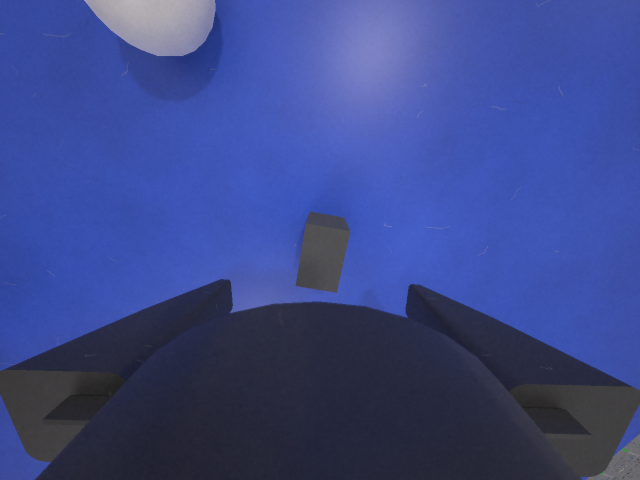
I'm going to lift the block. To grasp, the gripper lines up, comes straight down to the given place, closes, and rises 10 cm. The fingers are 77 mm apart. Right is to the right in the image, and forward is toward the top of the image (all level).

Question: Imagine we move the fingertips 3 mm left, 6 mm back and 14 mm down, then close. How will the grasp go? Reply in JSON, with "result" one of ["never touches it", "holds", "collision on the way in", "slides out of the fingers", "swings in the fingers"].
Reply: {"result": "never touches it"}

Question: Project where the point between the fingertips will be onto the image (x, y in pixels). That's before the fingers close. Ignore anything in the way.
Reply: [314, 293]

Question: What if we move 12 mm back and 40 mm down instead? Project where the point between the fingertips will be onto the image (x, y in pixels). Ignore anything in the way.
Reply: [320, 281]

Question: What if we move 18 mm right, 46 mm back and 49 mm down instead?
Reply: [346, 319]

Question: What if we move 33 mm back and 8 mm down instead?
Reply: [319, 345]

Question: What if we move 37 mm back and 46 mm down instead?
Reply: [320, 312]

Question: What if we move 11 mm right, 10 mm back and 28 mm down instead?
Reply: [339, 286]

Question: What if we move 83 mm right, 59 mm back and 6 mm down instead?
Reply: [476, 391]

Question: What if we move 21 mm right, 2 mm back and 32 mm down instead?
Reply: [356, 271]
